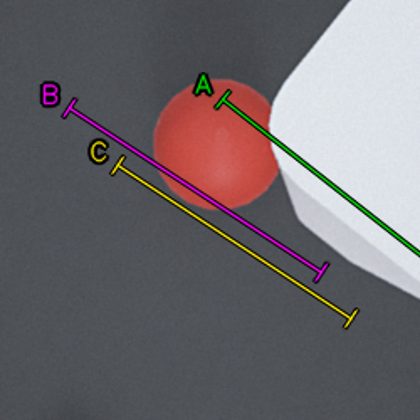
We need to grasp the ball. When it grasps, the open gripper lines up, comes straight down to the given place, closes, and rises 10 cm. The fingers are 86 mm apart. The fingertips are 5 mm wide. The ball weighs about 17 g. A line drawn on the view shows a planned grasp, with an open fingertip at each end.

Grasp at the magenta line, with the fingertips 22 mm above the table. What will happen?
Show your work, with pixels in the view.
Open fingertips: (69, 108) and (321, 272)
Way in: clear.
The fingers overlap it by 11 mm from their tips.
They meet a corner or a slope.
That's too steep for friction to hold.
Answer: It slips out as the fingers close.
